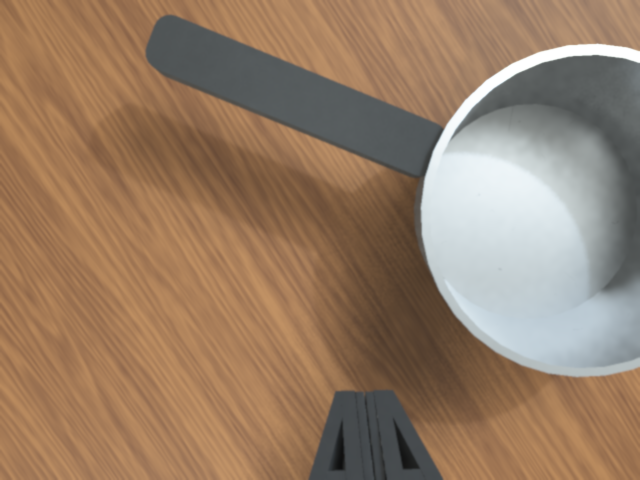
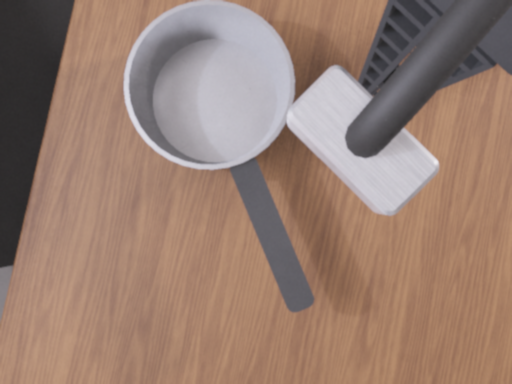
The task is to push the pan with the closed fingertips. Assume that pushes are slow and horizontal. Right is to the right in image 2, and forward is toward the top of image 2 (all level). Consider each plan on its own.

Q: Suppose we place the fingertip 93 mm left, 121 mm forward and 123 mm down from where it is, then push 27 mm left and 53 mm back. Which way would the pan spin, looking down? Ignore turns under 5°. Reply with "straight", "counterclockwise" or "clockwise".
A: counterclockwise

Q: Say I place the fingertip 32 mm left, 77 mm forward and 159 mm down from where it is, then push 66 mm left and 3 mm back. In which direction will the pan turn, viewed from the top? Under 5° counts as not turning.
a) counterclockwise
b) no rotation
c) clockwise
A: a

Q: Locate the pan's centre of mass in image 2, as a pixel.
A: (216, 103)

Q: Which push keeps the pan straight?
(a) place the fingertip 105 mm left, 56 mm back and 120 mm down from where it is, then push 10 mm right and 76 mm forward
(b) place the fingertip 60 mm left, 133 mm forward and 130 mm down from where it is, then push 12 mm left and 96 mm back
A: (a)
